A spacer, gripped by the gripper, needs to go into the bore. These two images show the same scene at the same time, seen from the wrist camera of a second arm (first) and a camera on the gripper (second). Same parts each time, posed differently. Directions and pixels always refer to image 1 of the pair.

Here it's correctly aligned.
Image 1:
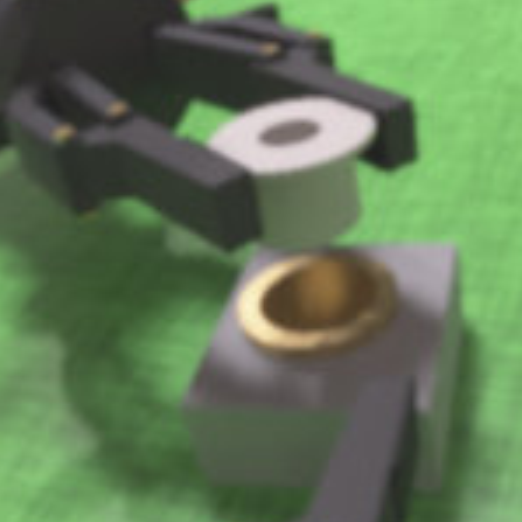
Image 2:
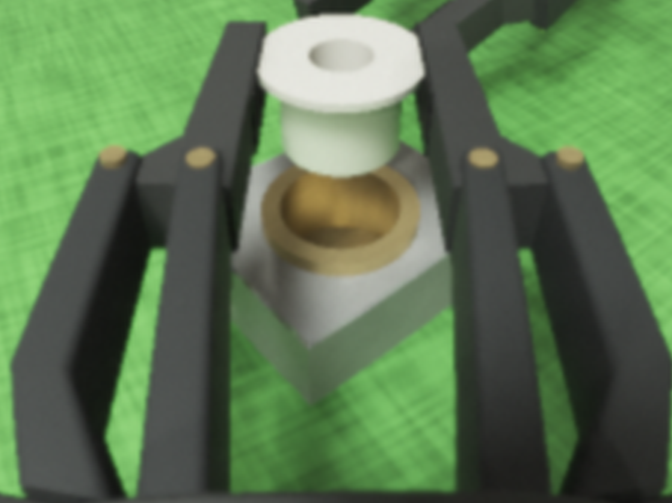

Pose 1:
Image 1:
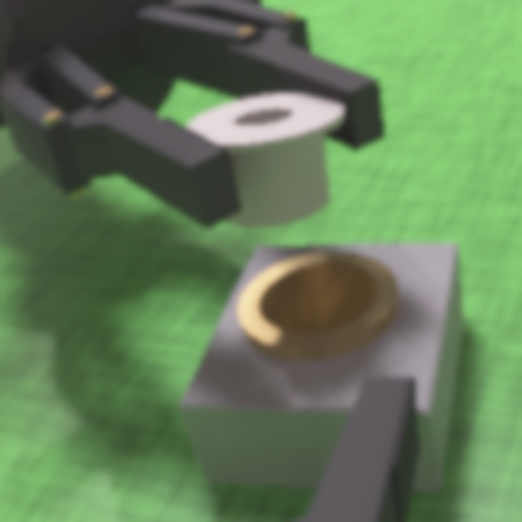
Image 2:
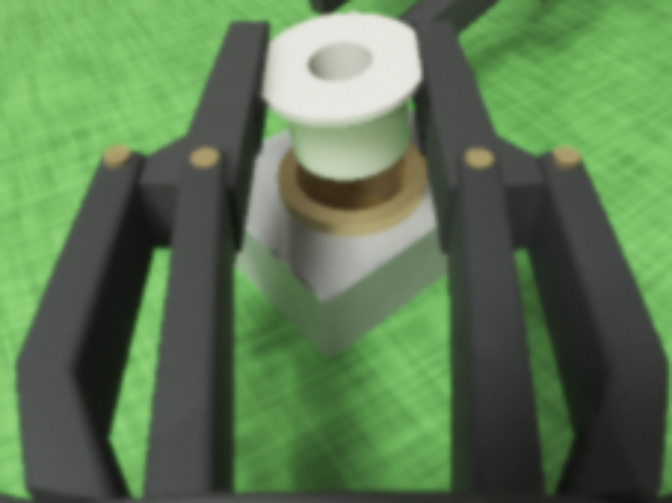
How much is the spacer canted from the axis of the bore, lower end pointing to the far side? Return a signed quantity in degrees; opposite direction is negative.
-5.7

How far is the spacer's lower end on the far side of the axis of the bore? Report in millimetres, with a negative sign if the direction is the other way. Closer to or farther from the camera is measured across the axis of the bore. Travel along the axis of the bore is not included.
10.4

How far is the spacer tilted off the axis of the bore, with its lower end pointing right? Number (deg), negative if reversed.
-2.4

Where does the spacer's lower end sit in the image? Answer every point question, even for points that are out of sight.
[274, 204]

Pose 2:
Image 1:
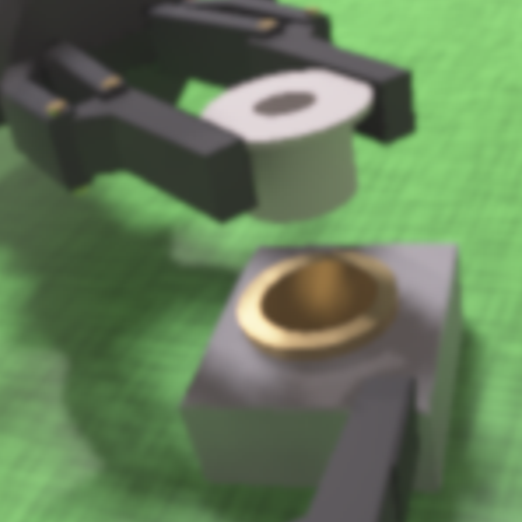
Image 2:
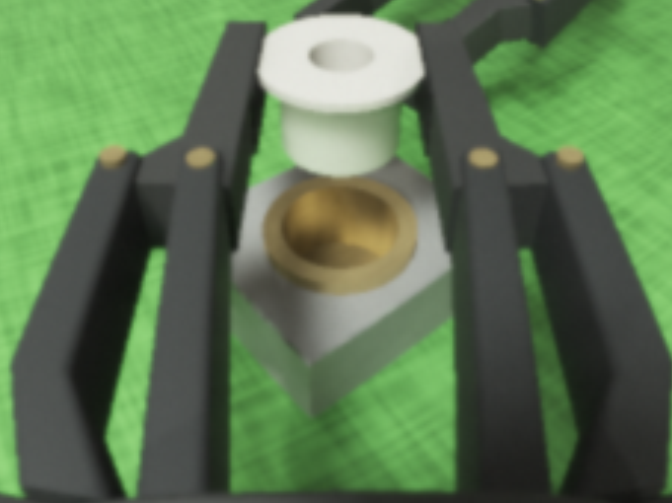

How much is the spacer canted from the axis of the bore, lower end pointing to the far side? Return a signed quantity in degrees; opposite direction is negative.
0.0

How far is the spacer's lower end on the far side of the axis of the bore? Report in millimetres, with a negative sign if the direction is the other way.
0.0

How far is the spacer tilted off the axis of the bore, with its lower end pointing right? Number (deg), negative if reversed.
0.0

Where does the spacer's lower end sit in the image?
[299, 192]

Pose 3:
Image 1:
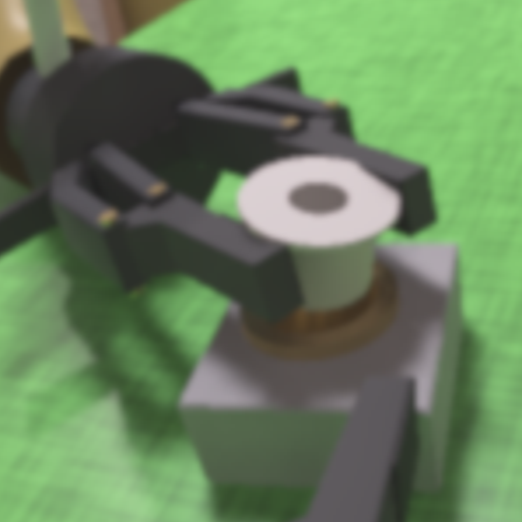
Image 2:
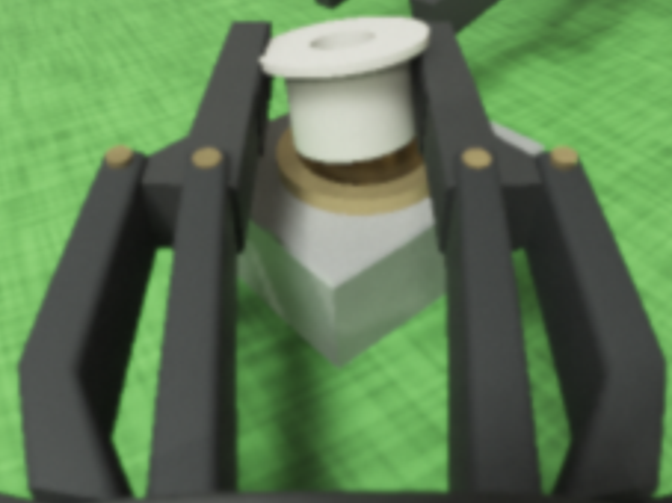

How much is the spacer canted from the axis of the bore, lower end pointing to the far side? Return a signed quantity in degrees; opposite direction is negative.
5.5

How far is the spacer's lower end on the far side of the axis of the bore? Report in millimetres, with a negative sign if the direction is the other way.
2.5

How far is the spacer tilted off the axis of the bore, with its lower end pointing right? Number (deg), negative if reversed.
-9.8

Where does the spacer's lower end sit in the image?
[315, 274]
